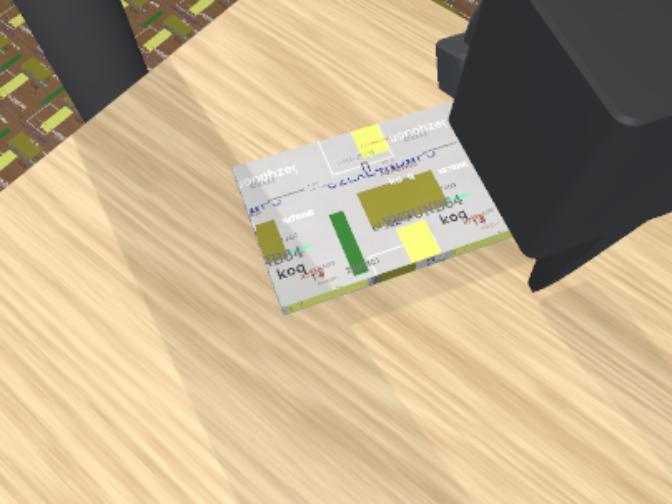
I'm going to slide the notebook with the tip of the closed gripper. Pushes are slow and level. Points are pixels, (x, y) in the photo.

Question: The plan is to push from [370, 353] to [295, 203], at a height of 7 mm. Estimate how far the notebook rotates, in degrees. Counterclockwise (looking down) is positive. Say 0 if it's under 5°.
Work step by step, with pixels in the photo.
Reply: In the photo, it goes mostly up.
The center of mass is at [376, 200].
The push's line passes left of the center of mass.
Pushing up, left of the center of mass, turns it clockwise.
Answer: -33
